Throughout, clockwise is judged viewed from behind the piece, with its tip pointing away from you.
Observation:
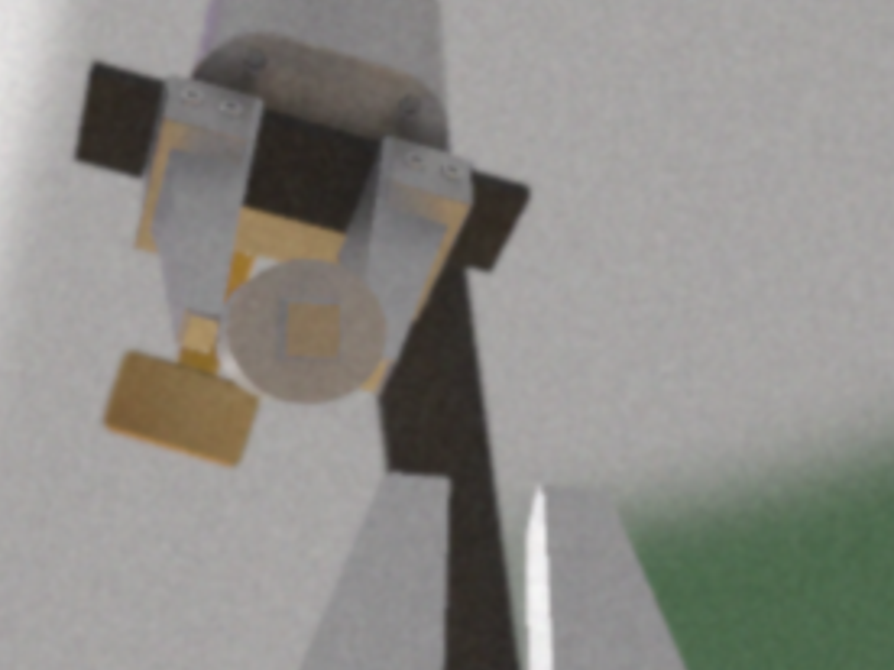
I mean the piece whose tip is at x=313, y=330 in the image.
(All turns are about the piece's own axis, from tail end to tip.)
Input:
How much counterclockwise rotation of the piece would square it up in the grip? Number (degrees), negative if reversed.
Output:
+12
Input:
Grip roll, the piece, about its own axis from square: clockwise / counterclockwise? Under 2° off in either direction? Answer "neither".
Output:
Clockwise
